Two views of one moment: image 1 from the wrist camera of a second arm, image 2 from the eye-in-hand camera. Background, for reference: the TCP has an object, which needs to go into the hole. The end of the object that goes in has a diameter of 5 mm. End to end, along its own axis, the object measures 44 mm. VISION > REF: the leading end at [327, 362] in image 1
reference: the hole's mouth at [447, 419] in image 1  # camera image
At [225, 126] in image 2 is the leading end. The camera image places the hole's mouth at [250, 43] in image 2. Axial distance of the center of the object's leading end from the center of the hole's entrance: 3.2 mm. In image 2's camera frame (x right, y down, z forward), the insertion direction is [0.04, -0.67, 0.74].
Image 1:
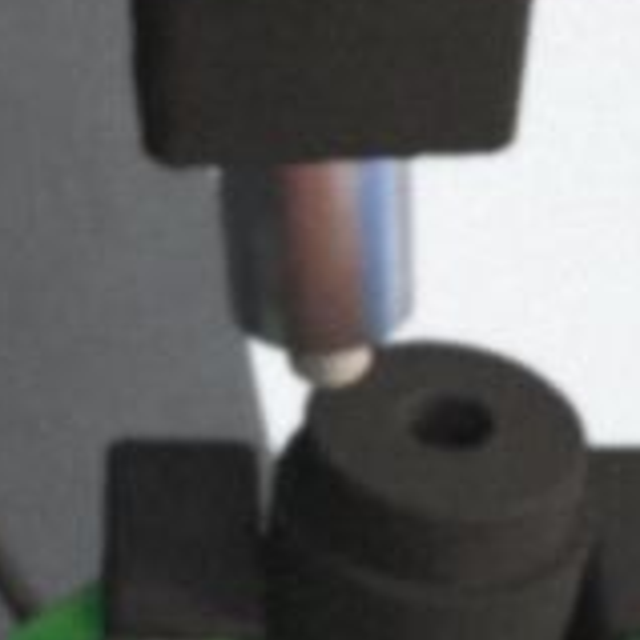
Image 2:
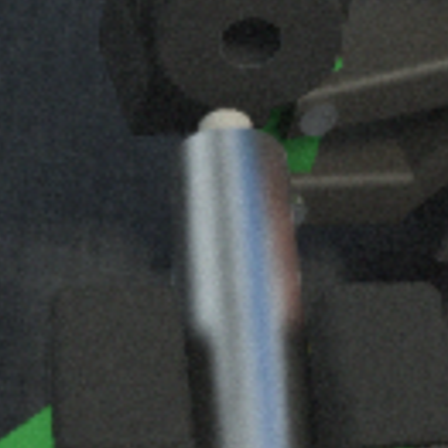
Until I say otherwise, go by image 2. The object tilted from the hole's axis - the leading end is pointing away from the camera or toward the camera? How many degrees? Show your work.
If it were straight, the object would be seen about 42° from end-on
It's seen about 50° from end-on
Its tail end leans 50 - 42 = 8° away from the camera, so its leading end points toward the camera
Answer: Toward, 8 degrees

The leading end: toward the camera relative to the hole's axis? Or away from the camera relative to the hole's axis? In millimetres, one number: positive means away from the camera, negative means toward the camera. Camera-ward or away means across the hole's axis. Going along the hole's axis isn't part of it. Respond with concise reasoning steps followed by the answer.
Image 2: leading end at [225, 126], hole at [250, 43]
Image 1: leading end at [327, 362], hole at [447, 419]
Let g be the gap along the axis, d the offset away from image 2's camera, and s the offset to the right in image 2
s ≈ -3.5 mm
In image 2 it looks 7.4 mm out along the axis: 0.63 g + 0.78 d + 0.02 s = 7.4
In image 1 it looks 2.1 mm out along the axis: 0.79 g - 0.32 d - 0.51 s = 2.1
Solving: g = 3.2 mm, d = 7.0 mm
Answer: 7.0

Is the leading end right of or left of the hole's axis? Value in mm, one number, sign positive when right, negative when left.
-3.5

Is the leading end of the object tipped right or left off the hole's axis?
Right
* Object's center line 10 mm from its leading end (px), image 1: [318, 222]
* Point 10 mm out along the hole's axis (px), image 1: [471, 284]
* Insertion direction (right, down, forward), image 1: [-0.03, 0.84, 0.54]
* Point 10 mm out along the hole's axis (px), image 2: [262, 114]
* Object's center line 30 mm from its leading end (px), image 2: [245, 405]
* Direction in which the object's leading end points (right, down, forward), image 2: [0.04, -0.77, 0.64]
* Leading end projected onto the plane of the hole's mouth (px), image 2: [222, 103]
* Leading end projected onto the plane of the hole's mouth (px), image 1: [322, 404]
